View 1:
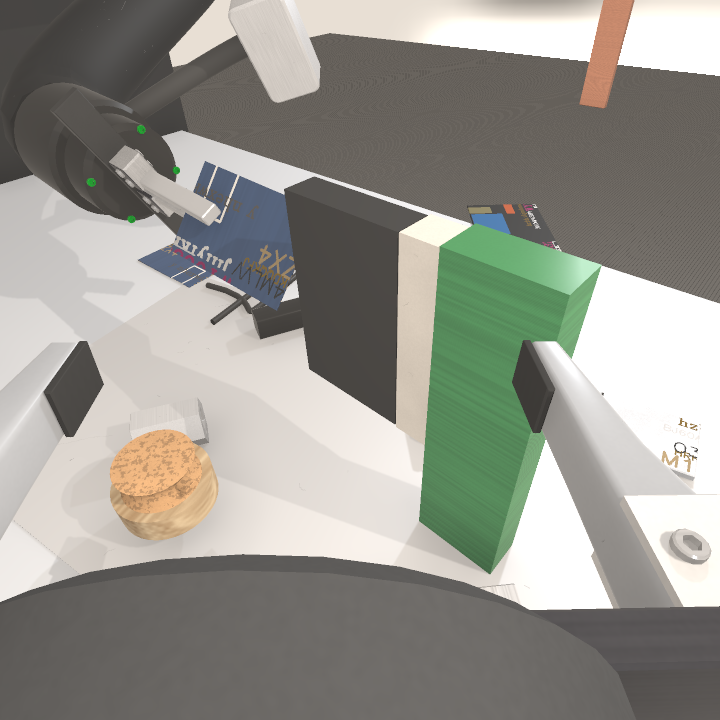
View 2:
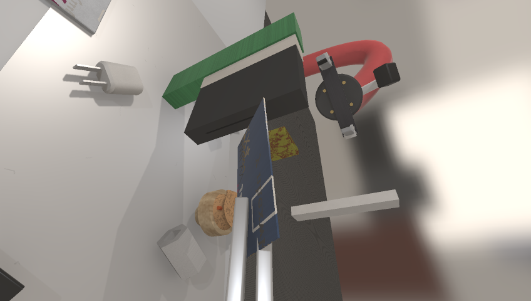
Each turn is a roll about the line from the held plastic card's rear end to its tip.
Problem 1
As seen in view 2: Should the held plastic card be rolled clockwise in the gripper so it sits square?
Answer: No
